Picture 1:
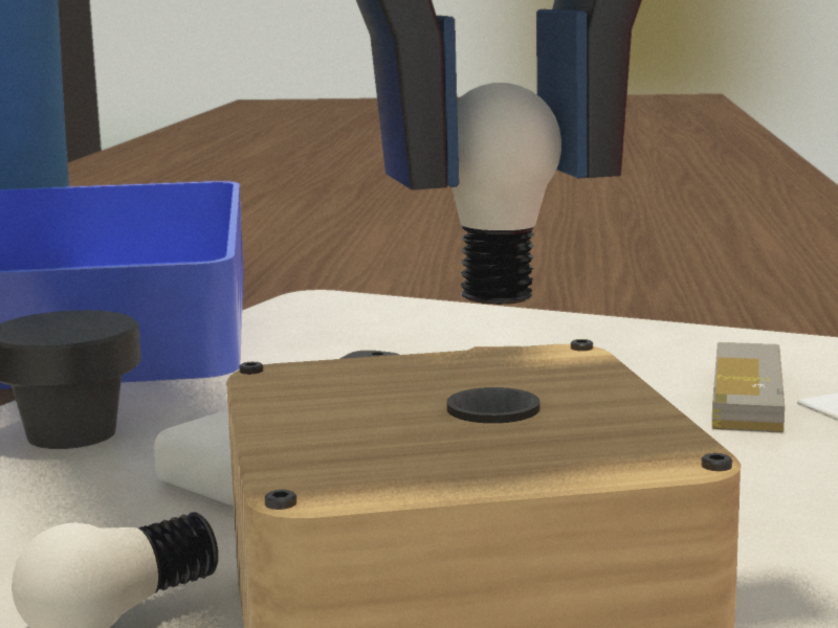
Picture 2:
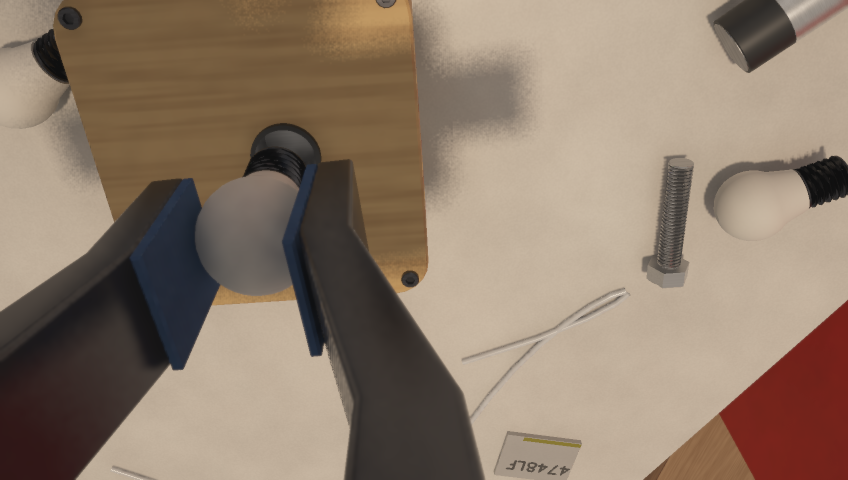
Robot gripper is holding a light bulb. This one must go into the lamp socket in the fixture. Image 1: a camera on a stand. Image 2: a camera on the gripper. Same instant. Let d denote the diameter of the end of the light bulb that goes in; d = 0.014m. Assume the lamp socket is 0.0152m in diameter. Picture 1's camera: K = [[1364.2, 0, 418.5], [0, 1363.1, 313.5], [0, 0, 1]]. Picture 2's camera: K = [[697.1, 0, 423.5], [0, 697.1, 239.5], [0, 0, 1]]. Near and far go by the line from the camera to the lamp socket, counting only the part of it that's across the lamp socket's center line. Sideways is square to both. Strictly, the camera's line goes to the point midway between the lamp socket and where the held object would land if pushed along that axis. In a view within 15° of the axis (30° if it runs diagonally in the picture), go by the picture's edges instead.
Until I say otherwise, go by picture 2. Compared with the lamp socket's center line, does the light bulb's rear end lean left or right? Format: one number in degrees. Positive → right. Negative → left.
1
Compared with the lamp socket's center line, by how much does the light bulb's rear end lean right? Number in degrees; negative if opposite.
1
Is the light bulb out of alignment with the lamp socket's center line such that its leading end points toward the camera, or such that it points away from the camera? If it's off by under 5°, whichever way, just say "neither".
neither
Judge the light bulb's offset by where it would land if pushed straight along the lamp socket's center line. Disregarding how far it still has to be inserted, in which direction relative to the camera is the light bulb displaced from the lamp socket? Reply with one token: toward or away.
toward
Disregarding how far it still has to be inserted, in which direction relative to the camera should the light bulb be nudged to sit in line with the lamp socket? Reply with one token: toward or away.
away
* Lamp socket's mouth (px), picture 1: (493, 400)
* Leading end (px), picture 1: (496, 296)
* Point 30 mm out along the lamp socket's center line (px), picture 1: (491, 245)
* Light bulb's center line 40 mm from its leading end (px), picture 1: (500, 83)
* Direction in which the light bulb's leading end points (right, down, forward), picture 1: [-0.01, 0.97, 0.23]
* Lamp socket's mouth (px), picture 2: (285, 158)
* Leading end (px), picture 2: (277, 173)
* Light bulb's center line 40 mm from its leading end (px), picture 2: (248, 267)
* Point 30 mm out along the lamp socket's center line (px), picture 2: (264, 213)
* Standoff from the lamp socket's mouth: 19.2 mm
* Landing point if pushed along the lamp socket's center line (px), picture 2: (290, 141)
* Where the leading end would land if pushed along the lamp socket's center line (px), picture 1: (497, 393)
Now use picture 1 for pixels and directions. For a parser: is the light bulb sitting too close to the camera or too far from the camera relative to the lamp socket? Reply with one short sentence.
It is too far from the camera.
